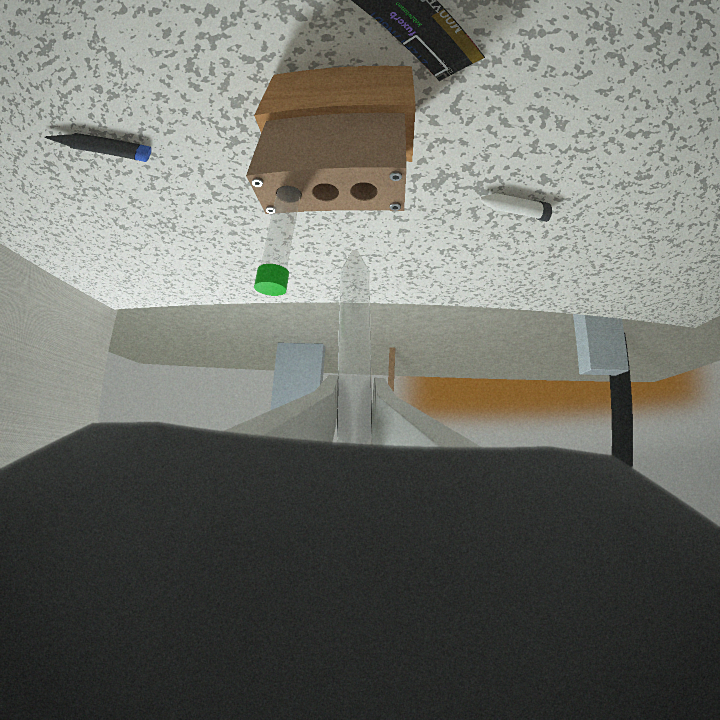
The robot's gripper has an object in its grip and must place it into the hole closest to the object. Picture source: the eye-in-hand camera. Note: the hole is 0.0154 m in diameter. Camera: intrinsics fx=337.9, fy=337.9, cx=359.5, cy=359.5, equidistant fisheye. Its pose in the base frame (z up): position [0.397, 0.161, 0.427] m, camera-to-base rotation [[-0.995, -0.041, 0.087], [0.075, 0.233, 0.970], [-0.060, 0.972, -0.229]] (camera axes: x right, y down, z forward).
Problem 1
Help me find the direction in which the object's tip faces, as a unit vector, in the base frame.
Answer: [0.07, 0.13, -0.99]
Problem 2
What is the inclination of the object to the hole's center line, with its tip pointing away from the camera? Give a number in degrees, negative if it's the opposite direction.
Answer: 8
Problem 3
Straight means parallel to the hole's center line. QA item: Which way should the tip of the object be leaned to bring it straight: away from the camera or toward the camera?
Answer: The tip should be leaned 8° toward the camera.
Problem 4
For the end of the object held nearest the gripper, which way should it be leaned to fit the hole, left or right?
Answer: left
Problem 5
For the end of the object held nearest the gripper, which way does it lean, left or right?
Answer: right
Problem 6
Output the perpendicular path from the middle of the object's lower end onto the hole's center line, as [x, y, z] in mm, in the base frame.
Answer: [-2.5, -0.1, 0.0]
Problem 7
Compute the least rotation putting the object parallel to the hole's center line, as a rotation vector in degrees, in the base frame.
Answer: [-8, 4, 0]
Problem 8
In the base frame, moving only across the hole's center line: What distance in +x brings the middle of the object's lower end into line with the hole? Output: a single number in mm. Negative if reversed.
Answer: -2.5
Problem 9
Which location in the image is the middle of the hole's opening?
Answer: (364, 191)
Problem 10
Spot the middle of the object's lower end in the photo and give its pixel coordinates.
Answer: (354, 252)
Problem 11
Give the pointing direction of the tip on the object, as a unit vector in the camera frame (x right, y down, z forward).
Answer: [0.00, -0.93, 0.36]
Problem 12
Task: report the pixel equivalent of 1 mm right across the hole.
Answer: 1.8
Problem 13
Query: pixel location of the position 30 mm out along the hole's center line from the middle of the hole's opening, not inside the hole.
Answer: (361, 233)
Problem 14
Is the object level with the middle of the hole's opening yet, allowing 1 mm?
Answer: no
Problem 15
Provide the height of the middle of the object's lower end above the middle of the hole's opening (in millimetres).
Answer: 41.4 mm
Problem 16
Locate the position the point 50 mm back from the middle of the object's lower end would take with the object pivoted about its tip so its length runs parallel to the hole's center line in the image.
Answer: (347, 346)
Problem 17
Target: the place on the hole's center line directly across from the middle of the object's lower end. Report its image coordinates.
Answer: (359, 251)
